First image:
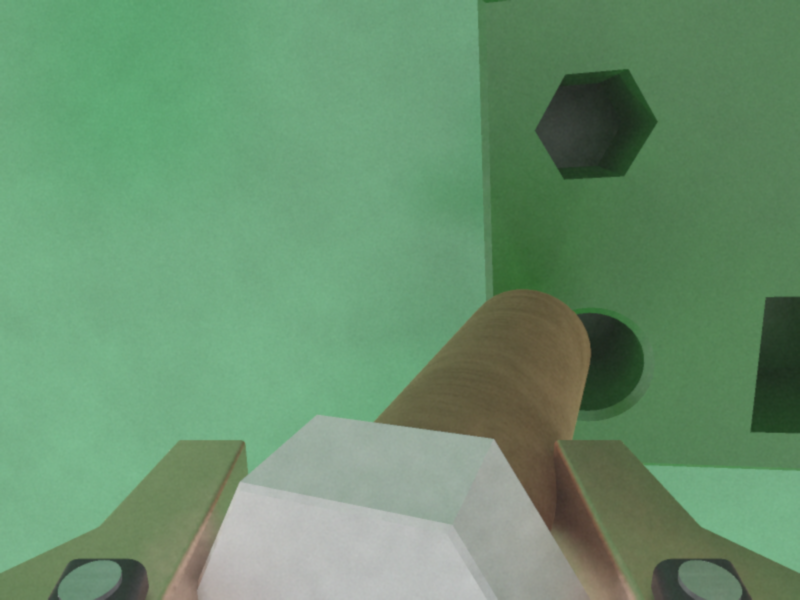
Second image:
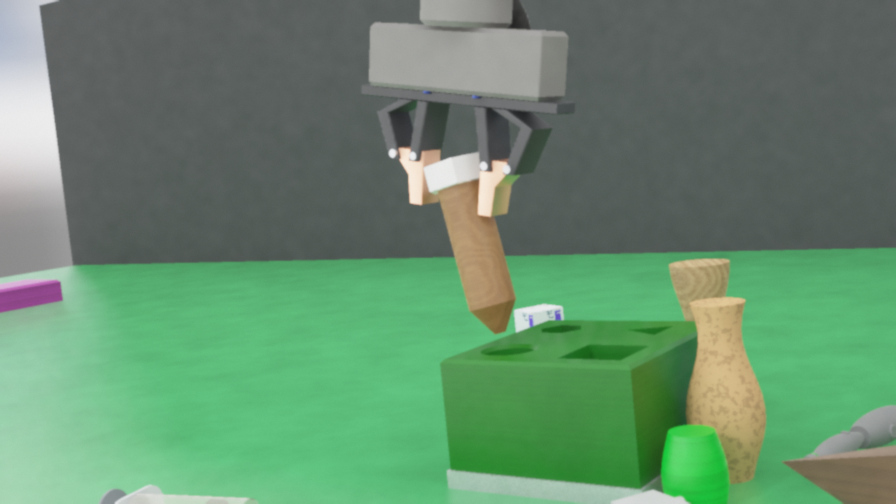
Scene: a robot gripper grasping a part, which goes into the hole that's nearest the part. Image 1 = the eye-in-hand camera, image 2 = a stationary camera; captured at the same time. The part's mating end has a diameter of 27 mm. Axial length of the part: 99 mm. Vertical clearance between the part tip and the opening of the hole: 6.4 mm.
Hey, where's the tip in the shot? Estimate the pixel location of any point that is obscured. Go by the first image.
(537,326)
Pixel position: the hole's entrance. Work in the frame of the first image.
(589,366)
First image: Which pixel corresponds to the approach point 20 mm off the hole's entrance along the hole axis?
(601,401)
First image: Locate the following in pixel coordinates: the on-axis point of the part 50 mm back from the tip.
(488,419)
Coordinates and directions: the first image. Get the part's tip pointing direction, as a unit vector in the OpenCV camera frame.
[0.38, -0.26, 0.89]
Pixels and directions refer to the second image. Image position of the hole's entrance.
(509,349)
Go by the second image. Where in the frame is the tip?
(500,333)
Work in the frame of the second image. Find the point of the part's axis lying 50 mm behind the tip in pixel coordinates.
(477,246)
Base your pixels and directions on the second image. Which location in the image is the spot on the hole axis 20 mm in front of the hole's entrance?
(505,313)
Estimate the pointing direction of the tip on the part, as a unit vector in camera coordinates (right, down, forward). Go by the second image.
[0.26, 0.97, -0.04]
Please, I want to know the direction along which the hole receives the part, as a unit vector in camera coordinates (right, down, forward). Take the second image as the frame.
[0.10, 0.99, 0.10]
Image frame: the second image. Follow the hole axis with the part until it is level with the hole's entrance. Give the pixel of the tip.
(501,344)
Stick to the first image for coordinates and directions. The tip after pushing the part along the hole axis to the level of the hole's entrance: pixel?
(536,318)
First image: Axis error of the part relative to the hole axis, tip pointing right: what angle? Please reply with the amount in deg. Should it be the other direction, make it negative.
11.5
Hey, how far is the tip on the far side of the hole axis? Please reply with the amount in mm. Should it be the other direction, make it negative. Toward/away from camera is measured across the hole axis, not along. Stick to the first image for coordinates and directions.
-15.8
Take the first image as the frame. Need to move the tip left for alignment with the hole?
no
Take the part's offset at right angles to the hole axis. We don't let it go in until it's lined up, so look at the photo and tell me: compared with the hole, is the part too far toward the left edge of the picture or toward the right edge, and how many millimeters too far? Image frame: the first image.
Toward the left edge, 9.5 mm
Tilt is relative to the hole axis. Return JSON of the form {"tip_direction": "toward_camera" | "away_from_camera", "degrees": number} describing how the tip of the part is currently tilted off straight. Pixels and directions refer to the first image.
{"tip_direction": "away_from_camera", "degrees": 4.0}
